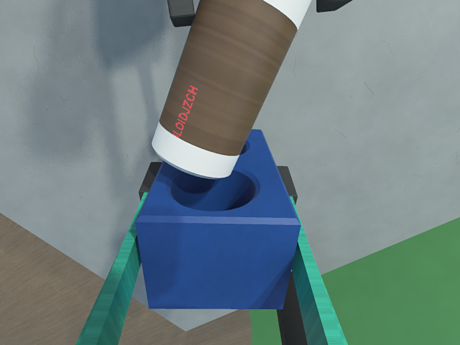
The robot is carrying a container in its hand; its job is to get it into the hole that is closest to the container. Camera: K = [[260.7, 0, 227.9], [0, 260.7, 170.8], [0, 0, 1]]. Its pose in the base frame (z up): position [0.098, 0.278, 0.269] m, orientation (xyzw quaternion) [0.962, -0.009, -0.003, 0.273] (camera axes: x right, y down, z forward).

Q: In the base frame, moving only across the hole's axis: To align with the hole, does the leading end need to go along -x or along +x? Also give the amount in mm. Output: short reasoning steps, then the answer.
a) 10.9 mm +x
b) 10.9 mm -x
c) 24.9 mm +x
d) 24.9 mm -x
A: Move right ≈ 10.4 mm, along [0.99, -0.07, -0.09]
Move to the far side ≈ -6.5 mm, along [-0.09, -0.06, -0.99]
x: 10.4 × 0.99 + -6.5 × -0.09 = 10.9 mm
=> a
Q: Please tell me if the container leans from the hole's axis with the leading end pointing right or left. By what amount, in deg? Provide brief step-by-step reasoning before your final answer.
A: Leading end at (191, 159)
50 mm back along its center line: (233, 56)
If it were straight, that would be at (188, 45)
The difference has a component of 44.9 px right
At about 2.44 px/mm, that's 44.9 / 2.44 = 18.4 mm
Its back end leans asin(18.4 / 50) = 22° that way, so its leading end points left
=> Left, 22 degrees
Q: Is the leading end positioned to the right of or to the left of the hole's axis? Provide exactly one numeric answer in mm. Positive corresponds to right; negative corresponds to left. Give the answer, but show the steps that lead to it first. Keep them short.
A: Leading end at (191, 159), hole at (213, 182)
Gap along the axis ≈ 9.5 mm
Pushed straight in, it lands at (192, 176)
Its miss has a component of 21.1 px left
Scale that way ≈ 2.03 px/mm
Offset = 21.1 / 2.03 = 10.4 mm
=> -10.4
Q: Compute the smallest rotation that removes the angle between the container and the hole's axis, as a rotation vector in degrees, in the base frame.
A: [7, 1, 21]
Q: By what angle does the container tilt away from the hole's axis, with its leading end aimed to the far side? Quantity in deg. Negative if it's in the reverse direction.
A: -5
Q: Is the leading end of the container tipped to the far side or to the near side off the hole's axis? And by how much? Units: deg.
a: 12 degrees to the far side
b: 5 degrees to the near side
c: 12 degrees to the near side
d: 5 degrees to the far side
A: b
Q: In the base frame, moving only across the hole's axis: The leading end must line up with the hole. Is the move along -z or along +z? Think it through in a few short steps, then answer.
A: Move right ≈ 10.4 mm, along [0.99, -0.07, -0.09]
Move to the far side ≈ -6.5 mm, along [-0.09, -0.06, -0.99]
z: 10.4 × -0.09 + -6.5 × -0.99 = 5.5 mm
=> +z
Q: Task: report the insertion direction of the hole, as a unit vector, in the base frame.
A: [-0.06, -1.00, 0.06]
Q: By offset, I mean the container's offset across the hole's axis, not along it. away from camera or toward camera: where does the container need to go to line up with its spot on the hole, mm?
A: toward camera, 6.5 mm
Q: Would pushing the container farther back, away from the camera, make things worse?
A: Yes
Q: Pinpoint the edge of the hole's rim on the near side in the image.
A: (215, 208)
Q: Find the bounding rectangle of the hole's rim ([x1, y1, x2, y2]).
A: [169, 163, 256, 208]
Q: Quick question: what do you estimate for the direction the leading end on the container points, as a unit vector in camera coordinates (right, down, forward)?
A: [-0.40, 0.86, 0.32]
